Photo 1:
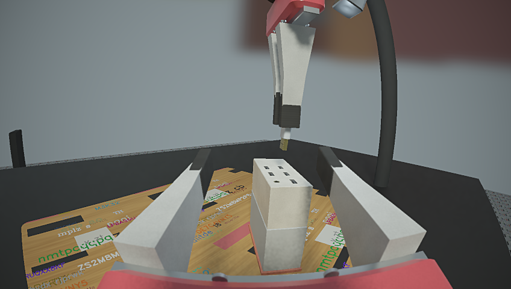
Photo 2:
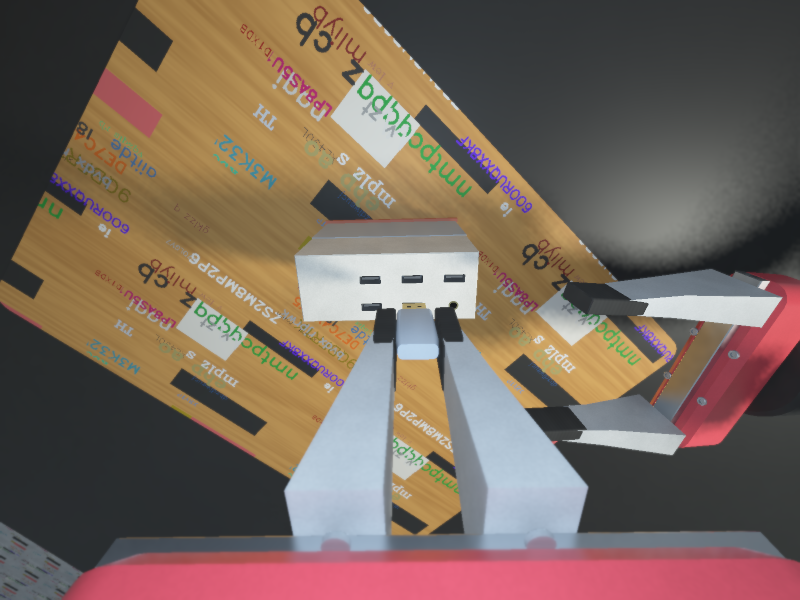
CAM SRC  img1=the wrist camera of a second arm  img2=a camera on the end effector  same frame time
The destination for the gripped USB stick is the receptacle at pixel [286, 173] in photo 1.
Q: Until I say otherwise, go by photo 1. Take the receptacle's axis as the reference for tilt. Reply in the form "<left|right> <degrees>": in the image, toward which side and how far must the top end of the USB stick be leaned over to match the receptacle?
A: left 4.0
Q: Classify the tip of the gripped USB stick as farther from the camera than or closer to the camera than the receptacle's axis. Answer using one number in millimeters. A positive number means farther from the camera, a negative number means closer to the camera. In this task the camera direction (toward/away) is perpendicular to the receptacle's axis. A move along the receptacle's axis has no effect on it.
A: -2
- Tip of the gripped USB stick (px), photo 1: [283, 149]
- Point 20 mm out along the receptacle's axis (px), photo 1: [288, 156]
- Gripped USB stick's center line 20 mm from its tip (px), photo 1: [285, 130]
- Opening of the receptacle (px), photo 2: [412, 279]
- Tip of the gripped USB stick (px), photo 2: [413, 307]
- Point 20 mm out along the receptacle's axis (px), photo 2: [413, 291]
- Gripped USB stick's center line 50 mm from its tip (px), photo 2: [417, 349]
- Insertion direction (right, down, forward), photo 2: [0.00, -0.38, 0.92]
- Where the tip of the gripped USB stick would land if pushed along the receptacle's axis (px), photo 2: [412, 288]
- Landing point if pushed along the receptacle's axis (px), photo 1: [281, 173]
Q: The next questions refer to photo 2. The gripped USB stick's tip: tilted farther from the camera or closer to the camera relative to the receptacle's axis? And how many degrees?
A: Farther, 4.2°
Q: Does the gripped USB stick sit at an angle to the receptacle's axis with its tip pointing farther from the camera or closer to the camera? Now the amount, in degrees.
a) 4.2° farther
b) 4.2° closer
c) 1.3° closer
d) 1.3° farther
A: a
